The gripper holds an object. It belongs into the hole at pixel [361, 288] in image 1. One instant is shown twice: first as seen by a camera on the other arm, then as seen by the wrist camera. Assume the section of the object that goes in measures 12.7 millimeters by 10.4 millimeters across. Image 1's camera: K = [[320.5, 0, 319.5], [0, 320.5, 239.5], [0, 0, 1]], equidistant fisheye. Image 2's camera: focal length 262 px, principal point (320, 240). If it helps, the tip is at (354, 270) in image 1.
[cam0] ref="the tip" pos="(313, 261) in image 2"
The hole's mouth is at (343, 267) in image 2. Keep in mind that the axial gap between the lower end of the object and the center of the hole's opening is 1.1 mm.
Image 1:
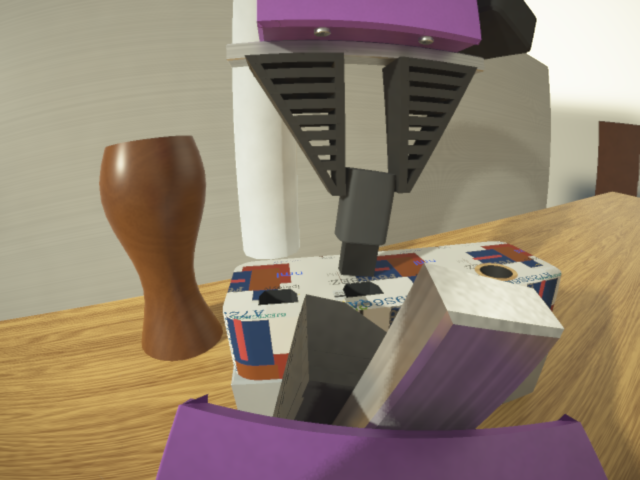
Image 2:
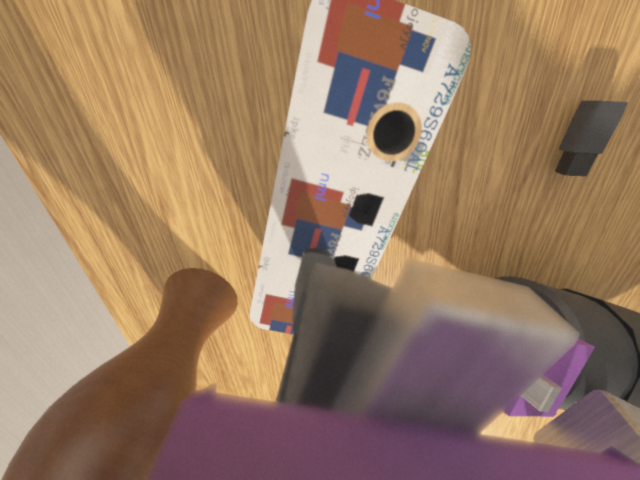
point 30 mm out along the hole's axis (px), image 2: (350, 316)
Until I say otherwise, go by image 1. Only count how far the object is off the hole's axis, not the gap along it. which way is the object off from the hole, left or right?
left
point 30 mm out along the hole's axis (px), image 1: (362, 203)
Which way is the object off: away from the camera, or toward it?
away
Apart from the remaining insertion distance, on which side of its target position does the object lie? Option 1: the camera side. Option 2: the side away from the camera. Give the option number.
2
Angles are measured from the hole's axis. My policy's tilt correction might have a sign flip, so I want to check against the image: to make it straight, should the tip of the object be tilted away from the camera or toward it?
The tip should be tilted away from the camera.
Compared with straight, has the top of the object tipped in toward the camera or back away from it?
It has tipped 2 degrees back away from the camera.
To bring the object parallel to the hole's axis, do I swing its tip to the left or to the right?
right
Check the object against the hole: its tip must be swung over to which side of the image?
Right
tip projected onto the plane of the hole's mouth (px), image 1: (354, 273)
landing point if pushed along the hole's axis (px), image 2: (313, 259)
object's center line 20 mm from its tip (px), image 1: (362, 220)
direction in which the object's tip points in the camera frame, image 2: [-0.05, -0.34, 0.94]
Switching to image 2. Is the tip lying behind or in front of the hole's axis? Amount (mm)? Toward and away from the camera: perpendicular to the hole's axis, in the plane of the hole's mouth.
in front, 5.0 mm
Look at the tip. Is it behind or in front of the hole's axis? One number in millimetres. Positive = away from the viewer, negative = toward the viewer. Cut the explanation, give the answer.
-5.0
